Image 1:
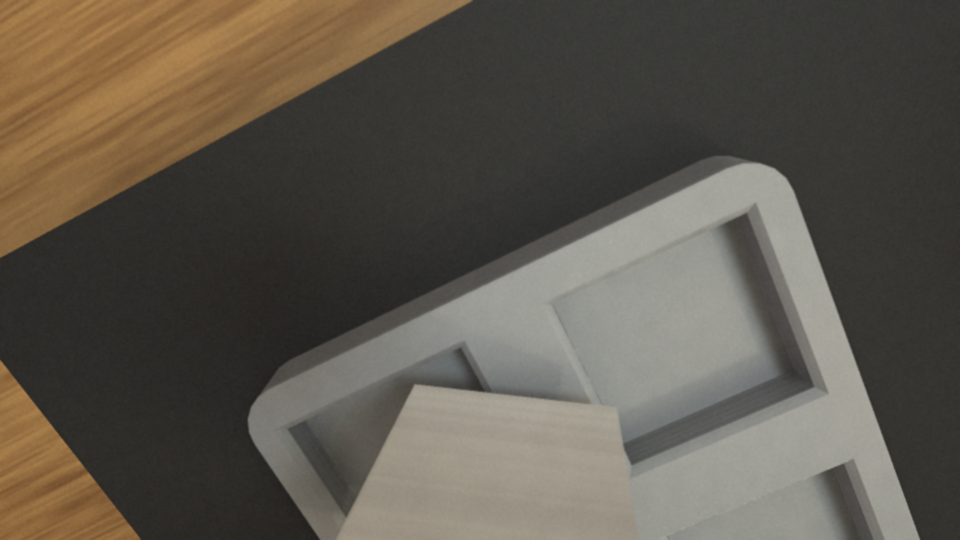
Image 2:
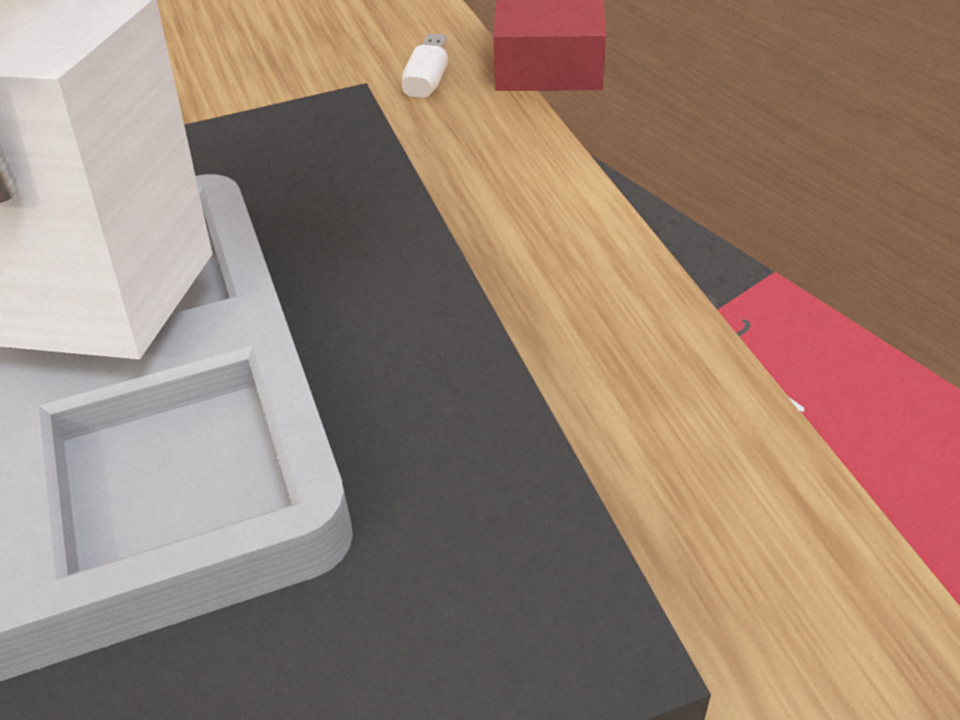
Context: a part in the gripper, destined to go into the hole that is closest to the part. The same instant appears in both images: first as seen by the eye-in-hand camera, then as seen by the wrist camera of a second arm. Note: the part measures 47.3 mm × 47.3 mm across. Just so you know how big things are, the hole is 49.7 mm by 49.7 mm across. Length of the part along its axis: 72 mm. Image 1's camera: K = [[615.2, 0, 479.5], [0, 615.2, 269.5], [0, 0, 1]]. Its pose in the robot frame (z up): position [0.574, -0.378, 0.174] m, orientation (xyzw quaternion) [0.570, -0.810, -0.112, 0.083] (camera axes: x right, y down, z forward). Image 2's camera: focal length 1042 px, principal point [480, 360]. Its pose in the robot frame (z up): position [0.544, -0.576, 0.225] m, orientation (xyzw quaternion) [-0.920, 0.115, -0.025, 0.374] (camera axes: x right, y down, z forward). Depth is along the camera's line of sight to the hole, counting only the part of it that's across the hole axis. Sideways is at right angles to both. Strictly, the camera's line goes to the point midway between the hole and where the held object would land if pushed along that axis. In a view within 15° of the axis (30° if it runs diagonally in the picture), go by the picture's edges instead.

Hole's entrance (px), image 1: [418, 470]
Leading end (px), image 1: [506, 482]
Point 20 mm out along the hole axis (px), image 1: [410, 523]
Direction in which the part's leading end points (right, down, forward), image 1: [0.13, -0.28, 0.95]
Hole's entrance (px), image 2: [125, 262]
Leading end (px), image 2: [93, 296]
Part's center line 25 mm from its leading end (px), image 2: [68, 213]
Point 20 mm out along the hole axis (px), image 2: [103, 205]
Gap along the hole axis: 7.3 mm
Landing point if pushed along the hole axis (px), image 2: [102, 316]
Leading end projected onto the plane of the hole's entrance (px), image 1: [505, 464]

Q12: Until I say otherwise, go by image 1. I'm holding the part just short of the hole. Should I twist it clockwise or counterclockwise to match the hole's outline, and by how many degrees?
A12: Counterclockwise, 30.1 degrees.

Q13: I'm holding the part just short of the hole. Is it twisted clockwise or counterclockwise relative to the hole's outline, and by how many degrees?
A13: Clockwise, 30.1 degrees.

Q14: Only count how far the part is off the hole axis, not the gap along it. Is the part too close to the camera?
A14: Yes.

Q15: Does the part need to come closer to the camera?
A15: No.

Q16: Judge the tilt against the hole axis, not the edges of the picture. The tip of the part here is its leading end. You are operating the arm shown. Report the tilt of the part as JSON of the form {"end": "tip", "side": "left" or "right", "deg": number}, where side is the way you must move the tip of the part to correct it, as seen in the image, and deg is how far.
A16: {"end": "tip", "side": "left", "deg": 7.7}

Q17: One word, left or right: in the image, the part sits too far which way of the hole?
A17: right

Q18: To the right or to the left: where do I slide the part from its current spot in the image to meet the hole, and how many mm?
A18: To the left, 22.2 mm
